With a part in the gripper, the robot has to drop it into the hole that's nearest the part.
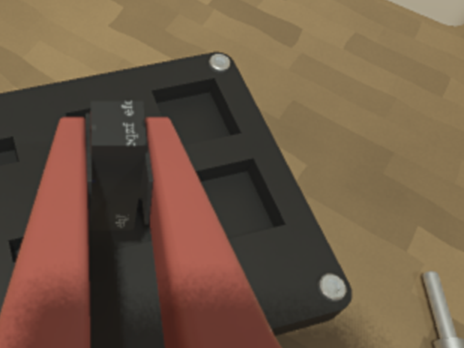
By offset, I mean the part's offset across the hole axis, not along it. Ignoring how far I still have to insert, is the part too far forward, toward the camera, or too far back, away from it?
It's too far forward.
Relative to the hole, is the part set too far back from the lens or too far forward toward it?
Too far forward toward the lens, 4 mm.
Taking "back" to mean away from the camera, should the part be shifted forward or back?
back
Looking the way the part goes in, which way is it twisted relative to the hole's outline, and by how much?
Clockwise, 15°
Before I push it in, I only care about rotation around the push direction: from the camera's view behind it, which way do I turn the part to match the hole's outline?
Counterclockwise
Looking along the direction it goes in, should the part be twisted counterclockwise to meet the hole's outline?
Yes.
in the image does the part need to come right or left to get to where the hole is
right
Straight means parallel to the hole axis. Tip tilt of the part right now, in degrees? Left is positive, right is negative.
-2°
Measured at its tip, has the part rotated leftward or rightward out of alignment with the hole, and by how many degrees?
Rightward, 2°
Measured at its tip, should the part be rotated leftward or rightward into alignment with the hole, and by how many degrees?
Leftward, 2°
